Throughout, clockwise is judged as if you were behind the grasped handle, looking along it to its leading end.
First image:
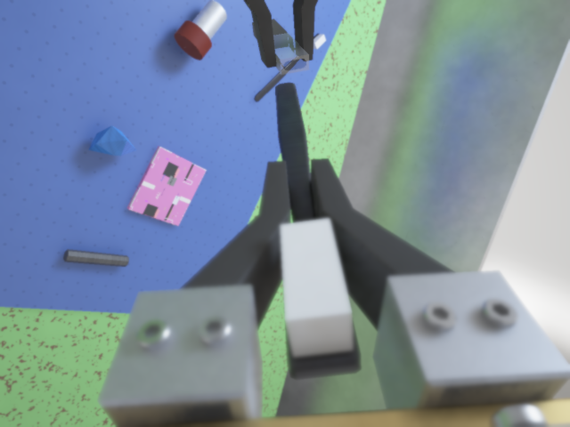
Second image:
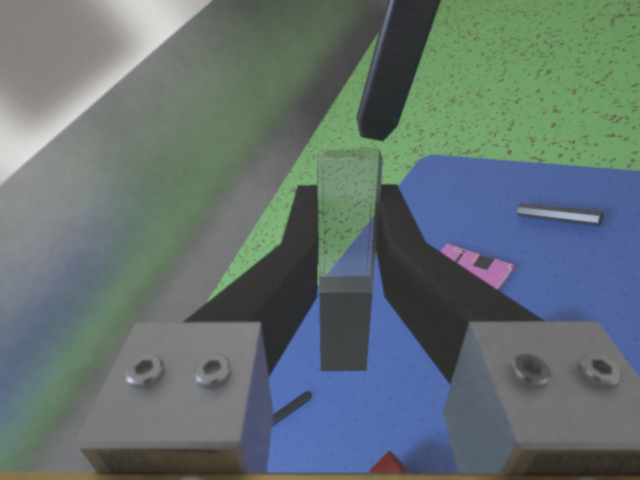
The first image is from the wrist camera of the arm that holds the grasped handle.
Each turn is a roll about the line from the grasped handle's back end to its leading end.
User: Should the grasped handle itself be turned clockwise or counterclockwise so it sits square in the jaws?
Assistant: Clockwise
